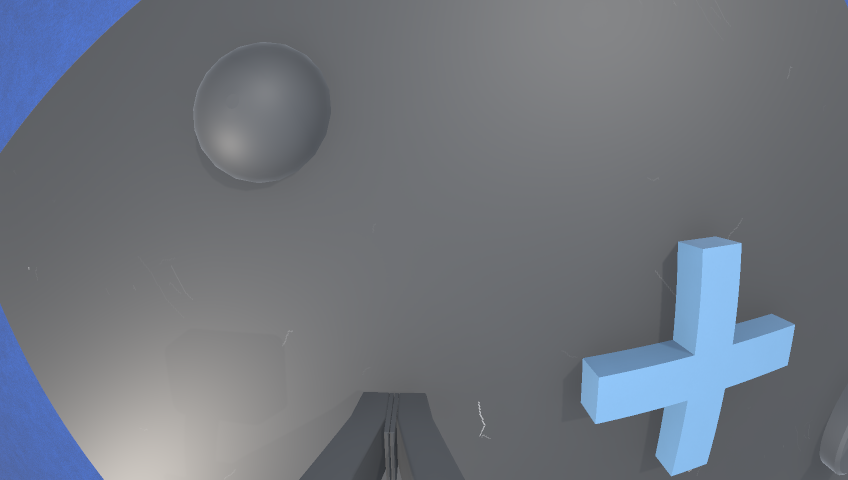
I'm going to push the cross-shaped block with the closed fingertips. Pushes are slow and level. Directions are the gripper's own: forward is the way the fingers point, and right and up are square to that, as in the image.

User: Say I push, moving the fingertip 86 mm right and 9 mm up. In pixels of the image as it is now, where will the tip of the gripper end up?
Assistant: (621, 386)

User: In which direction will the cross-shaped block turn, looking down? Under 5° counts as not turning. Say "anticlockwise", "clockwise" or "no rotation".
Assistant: no rotation

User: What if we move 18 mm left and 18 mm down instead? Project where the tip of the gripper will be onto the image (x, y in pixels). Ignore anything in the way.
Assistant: (349, 452)

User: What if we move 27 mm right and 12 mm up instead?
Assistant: (469, 389)
